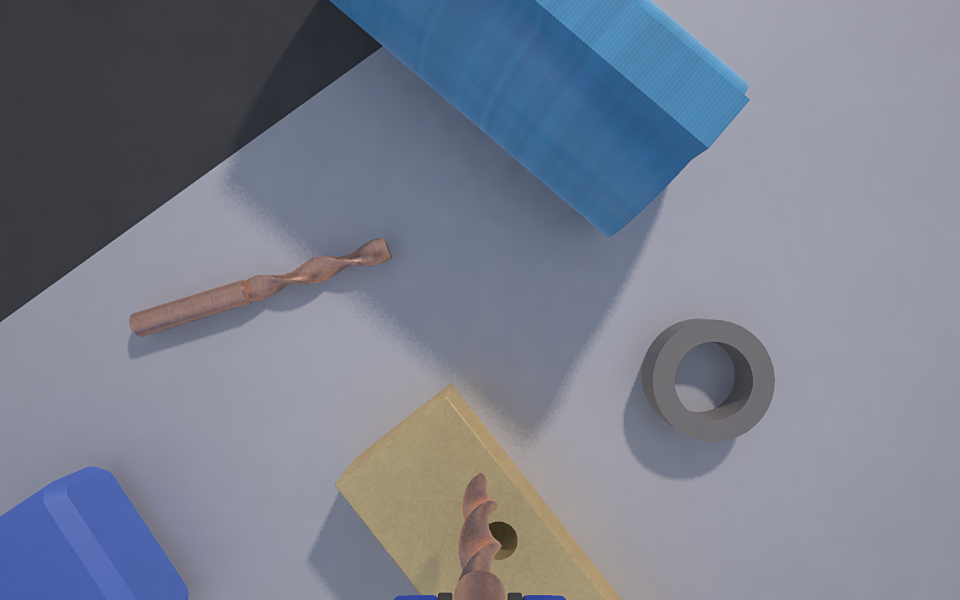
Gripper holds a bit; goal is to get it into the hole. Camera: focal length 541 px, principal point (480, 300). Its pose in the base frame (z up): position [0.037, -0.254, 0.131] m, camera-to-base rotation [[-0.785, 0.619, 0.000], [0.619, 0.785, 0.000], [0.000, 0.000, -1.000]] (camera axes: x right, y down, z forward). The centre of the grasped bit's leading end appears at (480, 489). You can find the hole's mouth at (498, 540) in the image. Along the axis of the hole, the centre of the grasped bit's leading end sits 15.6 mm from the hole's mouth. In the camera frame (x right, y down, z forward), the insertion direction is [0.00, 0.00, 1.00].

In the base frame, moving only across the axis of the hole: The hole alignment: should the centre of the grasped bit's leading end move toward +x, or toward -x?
+x
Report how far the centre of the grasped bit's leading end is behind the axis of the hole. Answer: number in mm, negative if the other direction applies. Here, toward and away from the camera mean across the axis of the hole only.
-16.3
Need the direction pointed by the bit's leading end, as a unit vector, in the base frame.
[0.00, 0.00, -1.00]
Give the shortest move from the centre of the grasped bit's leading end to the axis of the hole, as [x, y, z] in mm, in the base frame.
[7.0, 15.0, 0.0]
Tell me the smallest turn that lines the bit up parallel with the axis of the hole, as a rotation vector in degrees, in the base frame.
[0, 0, 0]
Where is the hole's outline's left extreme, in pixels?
(479, 541)
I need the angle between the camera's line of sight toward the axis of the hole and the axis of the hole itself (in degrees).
24.1°
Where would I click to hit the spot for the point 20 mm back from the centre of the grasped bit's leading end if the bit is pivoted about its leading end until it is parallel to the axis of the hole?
(480, 538)
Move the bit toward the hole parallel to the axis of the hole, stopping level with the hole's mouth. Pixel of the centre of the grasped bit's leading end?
(480, 463)
